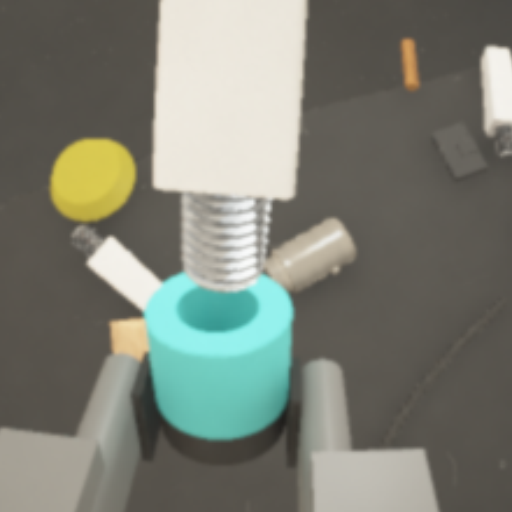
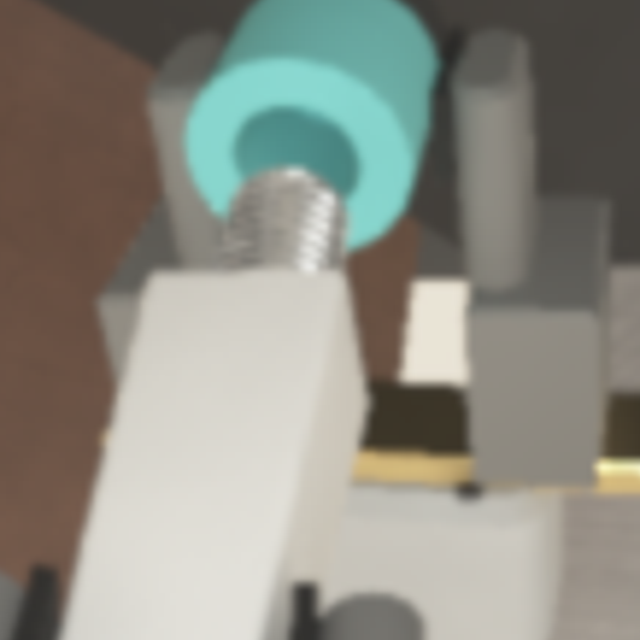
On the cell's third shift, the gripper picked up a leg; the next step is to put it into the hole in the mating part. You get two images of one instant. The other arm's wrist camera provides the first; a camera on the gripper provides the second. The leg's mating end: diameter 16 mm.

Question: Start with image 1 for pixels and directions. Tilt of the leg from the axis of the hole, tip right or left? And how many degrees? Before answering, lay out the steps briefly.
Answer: Tip at (222, 267)
50 mm back along its center line: (236, 7)
If it were straight, that would be at (214, 3)
The difference has a component of 21.3 px right
At about 6.37 px/mm, that's 21.3 / 6.37 = 3.3 mm
Its tail end leans asin(3.3 / 50) = 4° that way, so its tip points left
Answer: Left, 4 degrees
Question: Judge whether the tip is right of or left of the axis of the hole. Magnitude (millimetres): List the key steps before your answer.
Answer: Tip at (222, 267), hole at (217, 306)
Gap along the axis ≈ 10.5 mm
Pushed straight in, it lands at (224, 310)
Its miss has a component of 6.8 px right
Scale that way ≈ 4.86 px/mm
Offset = 6.8 / 4.86 = 1.4 mm
Answer: Right, 1.4 mm
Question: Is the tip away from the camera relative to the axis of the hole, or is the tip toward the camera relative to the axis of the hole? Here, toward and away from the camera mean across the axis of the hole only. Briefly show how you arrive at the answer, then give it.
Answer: Image 1: tip at (222, 267), hole at (217, 306)
Image 2: tip at (289, 214), hole at (296, 161)
Let g be the gap along the axis, d the offset away from image 1's camera, and s the offset to the right in image 1
s ≈ 1.4 mm
In image 1 it looks 7.5 mm out along the axis: 0.8 g + 0.6 d = 7.5
In image 2 it looks 6.4 mm out along the axis: 0.59 g - 0.67 d - 0.45 s = 6.4
Solving: g = 10.4 mm, d = -1.3 mm
Answer: Toward
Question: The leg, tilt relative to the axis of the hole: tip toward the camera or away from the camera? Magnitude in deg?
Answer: Away, 5 degrees
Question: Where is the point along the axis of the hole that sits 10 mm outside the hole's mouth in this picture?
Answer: (215, 265)
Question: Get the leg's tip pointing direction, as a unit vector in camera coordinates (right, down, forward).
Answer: [-0.06, 0.84, 0.54]
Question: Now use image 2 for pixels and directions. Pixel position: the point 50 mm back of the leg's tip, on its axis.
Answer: (216, 529)
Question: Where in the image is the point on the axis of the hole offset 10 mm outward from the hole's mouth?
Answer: (277, 204)
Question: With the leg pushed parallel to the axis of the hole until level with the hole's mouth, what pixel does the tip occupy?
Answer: (308, 169)
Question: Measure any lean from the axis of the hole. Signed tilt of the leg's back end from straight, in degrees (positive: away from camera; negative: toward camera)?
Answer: +2°
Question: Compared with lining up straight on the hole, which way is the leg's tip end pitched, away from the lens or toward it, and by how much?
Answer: Toward the lens, 2°
